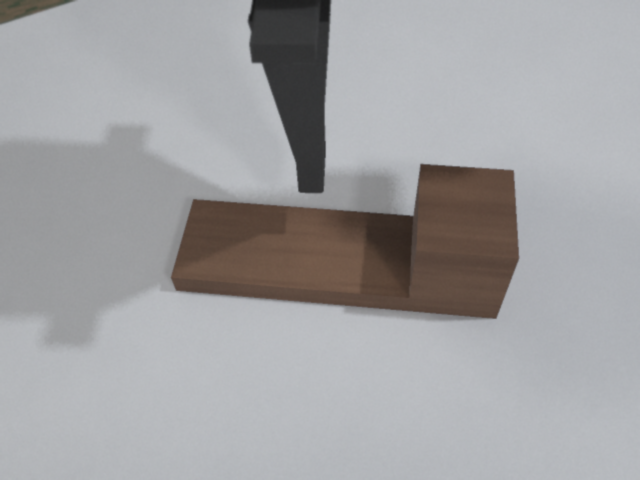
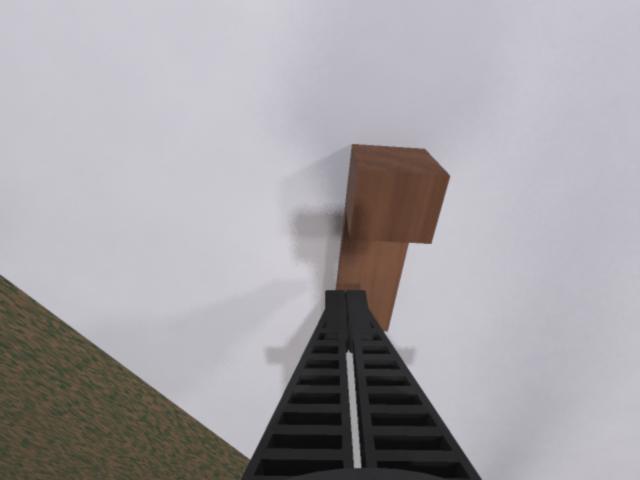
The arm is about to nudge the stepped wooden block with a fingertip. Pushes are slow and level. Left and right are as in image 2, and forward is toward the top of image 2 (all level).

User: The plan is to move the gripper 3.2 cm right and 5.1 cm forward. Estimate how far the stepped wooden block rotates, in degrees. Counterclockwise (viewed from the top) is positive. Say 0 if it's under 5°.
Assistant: 0

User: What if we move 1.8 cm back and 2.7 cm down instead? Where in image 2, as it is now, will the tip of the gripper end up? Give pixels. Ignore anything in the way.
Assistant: (341, 289)

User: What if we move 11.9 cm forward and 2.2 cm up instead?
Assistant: (365, 27)

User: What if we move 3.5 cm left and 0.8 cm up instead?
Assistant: (277, 305)

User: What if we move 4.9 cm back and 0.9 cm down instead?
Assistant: (341, 347)
